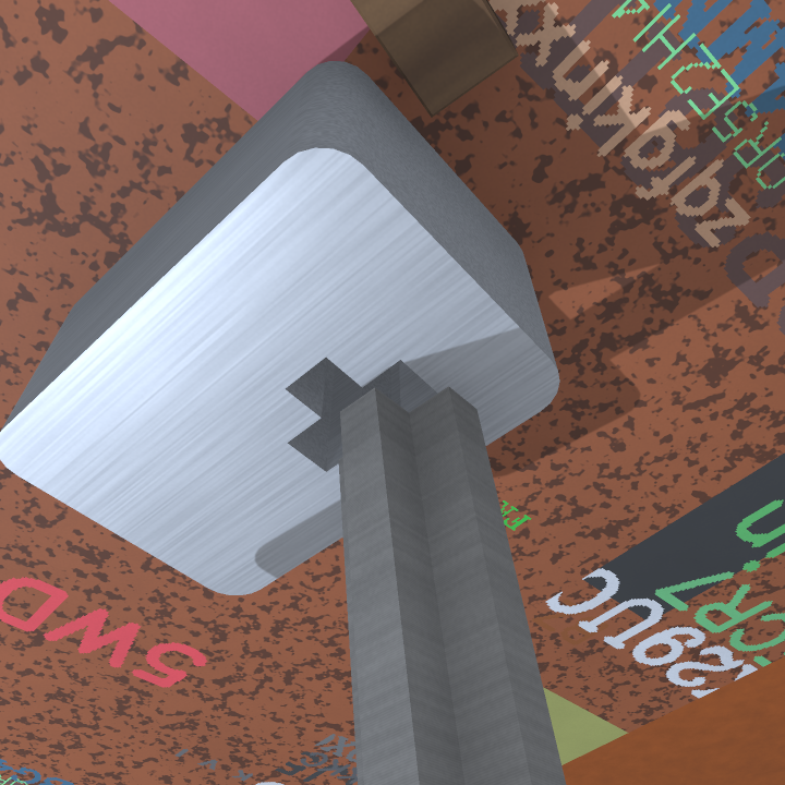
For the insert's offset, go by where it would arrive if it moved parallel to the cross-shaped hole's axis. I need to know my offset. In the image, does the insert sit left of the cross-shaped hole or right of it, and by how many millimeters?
Right of it, 9.3 mm

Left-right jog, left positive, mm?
9.3 mm

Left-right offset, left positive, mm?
-9.3 mm

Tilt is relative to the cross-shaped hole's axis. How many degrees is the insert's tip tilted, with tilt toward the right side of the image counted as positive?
-5°

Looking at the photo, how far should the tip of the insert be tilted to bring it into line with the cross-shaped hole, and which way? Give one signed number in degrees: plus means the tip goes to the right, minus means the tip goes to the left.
5°

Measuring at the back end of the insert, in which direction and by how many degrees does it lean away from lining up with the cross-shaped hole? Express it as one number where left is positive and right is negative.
-5°

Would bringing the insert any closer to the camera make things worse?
No

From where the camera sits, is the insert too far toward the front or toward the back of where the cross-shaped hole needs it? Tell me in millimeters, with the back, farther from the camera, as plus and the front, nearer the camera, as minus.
+2.4 mm

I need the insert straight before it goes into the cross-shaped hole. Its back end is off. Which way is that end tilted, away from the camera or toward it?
Away from the camera.

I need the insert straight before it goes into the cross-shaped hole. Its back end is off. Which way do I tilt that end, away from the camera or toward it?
Toward the camera.

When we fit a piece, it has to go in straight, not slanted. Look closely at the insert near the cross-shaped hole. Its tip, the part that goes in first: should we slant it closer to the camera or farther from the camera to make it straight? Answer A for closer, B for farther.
B
